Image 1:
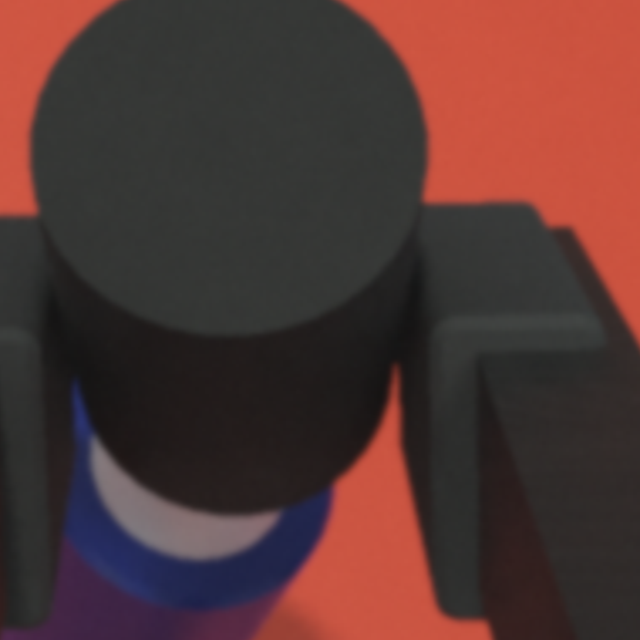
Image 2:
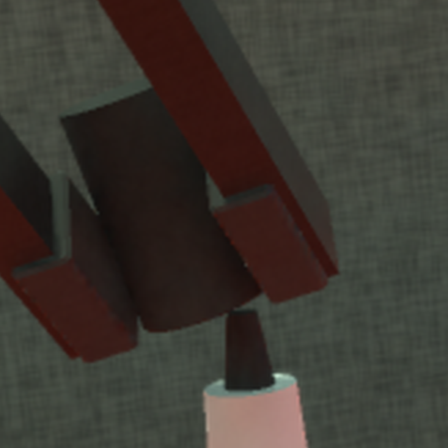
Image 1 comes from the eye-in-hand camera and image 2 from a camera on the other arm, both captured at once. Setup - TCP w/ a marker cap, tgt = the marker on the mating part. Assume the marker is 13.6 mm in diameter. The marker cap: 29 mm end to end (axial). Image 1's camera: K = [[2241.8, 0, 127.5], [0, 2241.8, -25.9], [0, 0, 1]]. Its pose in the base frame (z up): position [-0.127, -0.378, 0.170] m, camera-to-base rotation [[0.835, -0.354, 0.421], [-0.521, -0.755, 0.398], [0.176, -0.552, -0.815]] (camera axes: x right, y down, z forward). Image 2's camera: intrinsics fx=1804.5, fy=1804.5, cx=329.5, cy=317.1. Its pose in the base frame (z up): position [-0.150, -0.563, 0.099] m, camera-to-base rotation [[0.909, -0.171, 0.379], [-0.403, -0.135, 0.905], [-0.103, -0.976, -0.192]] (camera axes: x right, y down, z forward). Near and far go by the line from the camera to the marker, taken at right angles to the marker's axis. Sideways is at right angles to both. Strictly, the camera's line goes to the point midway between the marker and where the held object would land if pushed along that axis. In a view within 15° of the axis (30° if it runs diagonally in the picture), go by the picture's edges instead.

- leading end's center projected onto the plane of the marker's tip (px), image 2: [210, 321]
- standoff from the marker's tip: 2.2 mm
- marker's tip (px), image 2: [241, 311]

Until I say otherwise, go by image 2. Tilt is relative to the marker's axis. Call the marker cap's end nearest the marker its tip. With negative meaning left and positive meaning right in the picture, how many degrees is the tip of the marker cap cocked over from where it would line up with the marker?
14°

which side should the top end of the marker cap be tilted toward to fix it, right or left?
right
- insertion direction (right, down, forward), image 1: [-0.18, 0.55, 0.81]
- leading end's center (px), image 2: [208, 304]
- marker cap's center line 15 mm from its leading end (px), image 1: [231, 260]
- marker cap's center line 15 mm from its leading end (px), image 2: [166, 195]
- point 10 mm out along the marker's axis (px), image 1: [319, 218]
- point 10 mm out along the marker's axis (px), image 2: [232, 236]
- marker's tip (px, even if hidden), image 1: [277, 299]

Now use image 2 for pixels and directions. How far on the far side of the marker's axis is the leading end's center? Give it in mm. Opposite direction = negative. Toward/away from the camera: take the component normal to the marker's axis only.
-4.2

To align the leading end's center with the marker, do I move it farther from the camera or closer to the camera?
farther
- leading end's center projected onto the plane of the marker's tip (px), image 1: [226, 376]
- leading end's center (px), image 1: [234, 360]

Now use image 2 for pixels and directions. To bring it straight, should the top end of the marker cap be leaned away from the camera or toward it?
Lean it 3 degrees away from the camera.

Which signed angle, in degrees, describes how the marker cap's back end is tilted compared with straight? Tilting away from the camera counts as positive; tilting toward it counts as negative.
-3°

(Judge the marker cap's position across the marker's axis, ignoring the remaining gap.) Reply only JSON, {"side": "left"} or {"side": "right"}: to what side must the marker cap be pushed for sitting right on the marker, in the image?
{"side": "right"}

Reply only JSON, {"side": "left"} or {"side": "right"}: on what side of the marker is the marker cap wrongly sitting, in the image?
{"side": "left"}
